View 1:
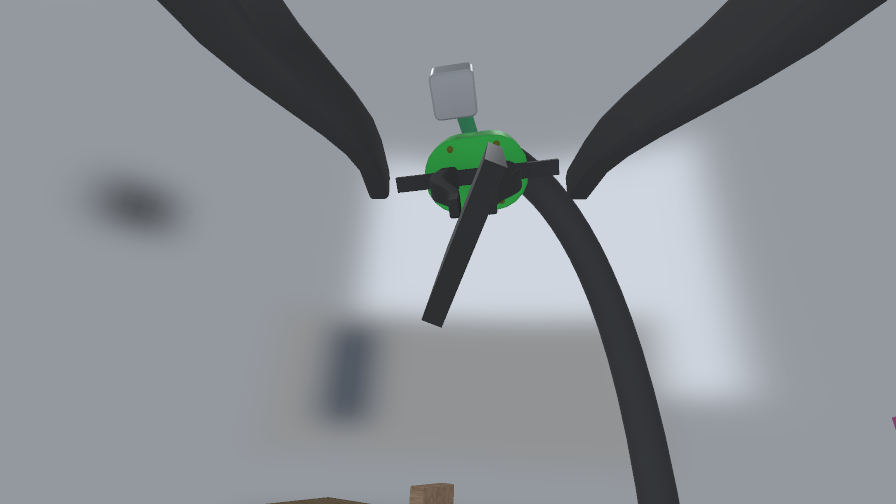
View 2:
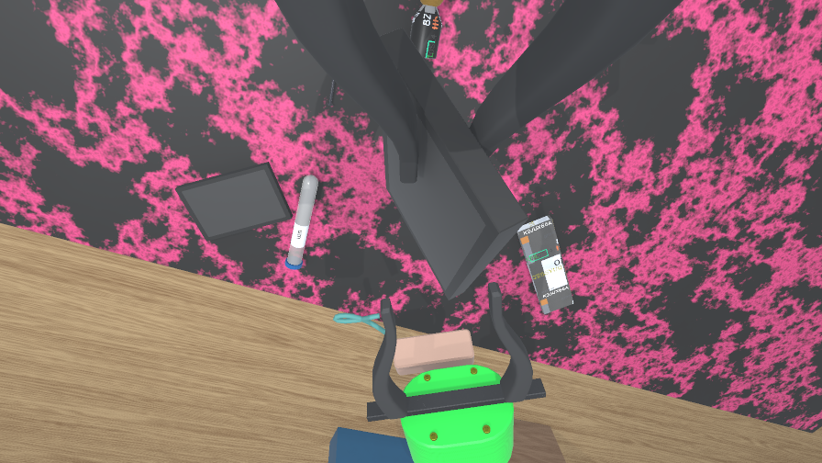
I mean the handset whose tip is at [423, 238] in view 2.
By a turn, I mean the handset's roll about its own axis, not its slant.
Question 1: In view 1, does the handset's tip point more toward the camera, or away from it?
Toward
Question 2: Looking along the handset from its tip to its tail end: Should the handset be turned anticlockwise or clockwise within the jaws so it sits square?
Anticlockwise
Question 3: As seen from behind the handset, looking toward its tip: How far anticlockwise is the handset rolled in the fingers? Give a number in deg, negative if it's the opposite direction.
28
